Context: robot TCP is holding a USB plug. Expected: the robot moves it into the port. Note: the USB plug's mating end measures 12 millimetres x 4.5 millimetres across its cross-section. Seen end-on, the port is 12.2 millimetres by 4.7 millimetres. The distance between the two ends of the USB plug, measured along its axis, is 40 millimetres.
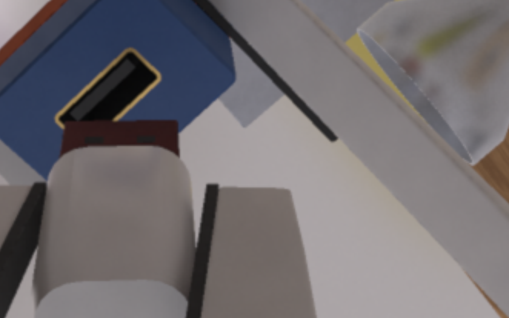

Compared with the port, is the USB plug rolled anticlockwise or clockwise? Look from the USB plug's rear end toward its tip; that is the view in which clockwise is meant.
Clockwise

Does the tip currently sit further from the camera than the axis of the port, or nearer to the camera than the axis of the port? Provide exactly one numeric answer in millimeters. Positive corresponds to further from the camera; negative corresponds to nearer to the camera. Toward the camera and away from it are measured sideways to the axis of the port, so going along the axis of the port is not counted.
-1

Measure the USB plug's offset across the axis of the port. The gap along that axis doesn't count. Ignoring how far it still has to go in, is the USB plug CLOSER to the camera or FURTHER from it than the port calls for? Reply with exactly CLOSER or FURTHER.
CLOSER

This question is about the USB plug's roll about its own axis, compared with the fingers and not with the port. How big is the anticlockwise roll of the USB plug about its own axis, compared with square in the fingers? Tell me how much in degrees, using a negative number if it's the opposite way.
0

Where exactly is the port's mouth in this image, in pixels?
(107, 98)

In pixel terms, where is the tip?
(121, 139)

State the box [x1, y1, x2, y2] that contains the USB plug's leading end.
[64, 118, 178, 159]

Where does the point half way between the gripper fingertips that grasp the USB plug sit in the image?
(127, 202)

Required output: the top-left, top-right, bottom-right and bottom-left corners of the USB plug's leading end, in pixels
(64, 120), (178, 118), (178, 157), (66, 159)

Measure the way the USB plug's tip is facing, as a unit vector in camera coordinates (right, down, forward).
[-0.09, -0.43, 0.90]

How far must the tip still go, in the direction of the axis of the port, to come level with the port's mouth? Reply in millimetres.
16 mm

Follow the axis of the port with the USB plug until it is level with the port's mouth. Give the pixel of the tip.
(124, 87)

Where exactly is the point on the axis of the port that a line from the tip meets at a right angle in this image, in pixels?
(103, 150)
